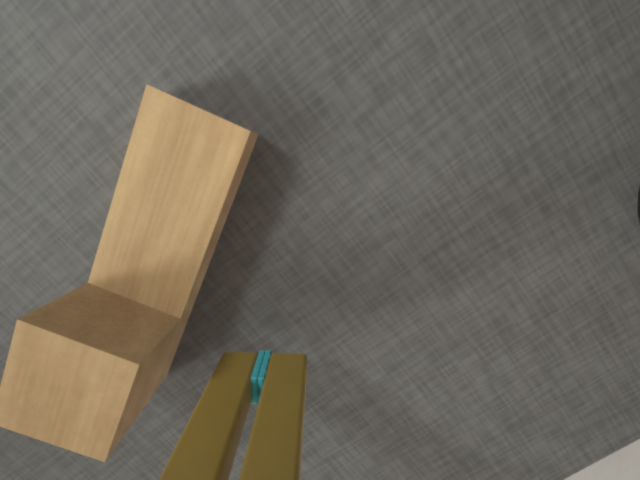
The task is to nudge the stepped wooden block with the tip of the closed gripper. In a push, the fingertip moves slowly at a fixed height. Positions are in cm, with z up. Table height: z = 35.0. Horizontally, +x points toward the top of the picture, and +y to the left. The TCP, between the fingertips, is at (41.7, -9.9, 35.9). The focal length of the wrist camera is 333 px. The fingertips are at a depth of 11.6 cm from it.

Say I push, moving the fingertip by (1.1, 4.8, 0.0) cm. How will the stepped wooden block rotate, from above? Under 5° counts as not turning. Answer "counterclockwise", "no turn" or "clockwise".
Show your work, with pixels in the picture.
The push goes from (265, 361) to (125, 332).
In the picture, it goes mostly left.
The center of mass is at (134, 296). Projected to the push's height, it's at (141, 291).
The push's line passes below the center of mass.
Pushing left, below the center of mass, turns it clockwise.
Answer: clockwise
